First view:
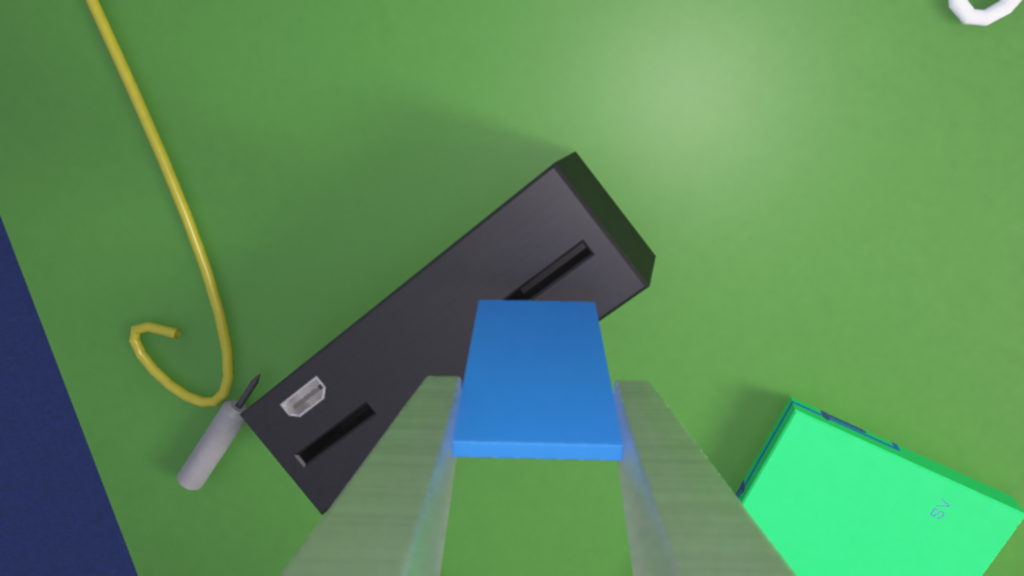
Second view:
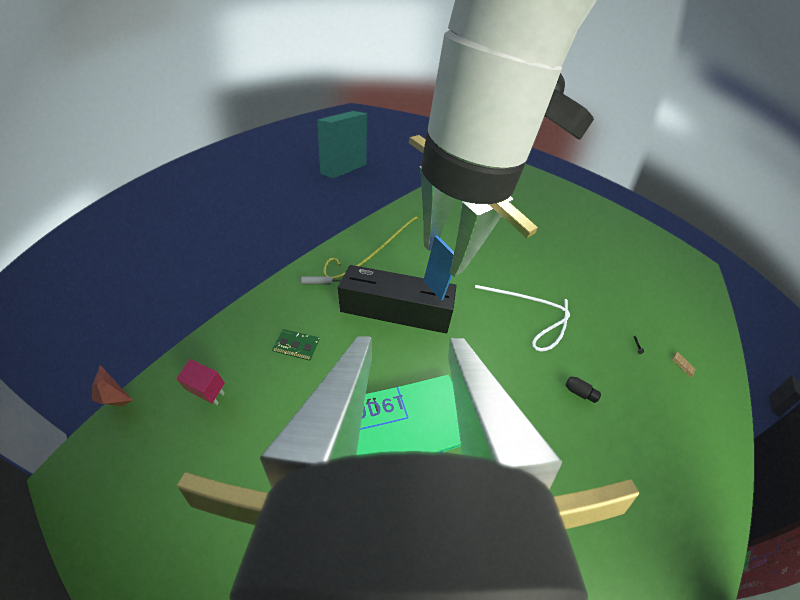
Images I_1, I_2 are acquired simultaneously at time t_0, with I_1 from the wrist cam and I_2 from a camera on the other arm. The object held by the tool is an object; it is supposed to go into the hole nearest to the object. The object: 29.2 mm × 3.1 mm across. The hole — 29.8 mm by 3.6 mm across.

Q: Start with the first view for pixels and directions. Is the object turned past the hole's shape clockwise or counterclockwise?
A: clockwise
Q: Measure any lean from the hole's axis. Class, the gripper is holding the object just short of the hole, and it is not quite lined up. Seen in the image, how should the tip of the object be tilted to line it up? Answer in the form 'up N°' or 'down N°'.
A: down 6.0°
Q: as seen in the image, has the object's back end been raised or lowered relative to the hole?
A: it's been lowered.
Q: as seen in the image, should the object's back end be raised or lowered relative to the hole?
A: it should be raised.
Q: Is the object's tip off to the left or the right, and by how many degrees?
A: The left, 10.9°
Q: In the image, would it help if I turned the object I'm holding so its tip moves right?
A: Yes
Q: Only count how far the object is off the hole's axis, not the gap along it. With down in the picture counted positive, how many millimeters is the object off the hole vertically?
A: 4.4 mm
